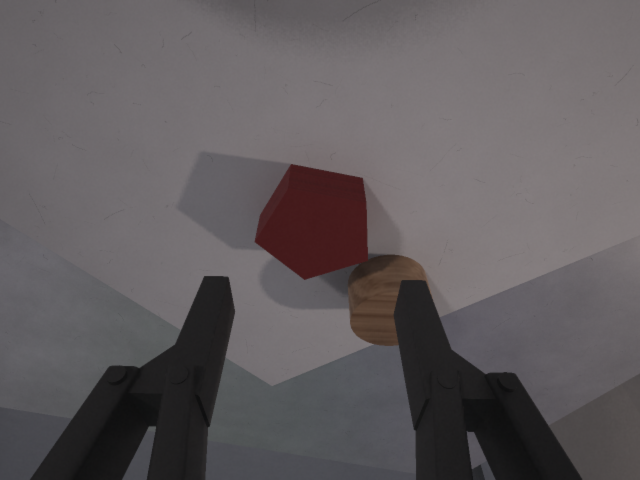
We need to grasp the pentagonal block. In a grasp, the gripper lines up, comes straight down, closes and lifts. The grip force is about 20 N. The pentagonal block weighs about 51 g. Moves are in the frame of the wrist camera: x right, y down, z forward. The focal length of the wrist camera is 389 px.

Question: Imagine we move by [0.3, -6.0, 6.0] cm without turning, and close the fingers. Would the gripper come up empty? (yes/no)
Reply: yes

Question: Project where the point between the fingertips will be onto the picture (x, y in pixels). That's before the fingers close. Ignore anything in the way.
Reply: [323, 155]

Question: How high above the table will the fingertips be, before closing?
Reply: 0.5 cm

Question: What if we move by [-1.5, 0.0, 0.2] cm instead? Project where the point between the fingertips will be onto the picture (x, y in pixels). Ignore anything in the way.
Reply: [270, 296]

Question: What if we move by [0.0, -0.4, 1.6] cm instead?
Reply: [315, 281]

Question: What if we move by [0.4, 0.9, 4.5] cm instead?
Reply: [325, 302]

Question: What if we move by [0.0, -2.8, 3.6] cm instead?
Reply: [315, 218]

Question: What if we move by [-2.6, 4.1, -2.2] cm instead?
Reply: [218, 457]

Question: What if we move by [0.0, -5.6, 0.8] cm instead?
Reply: [315, 134]

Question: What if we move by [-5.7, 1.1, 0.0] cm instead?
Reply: [144, 329]

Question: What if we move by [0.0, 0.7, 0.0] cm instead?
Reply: [314, 316]
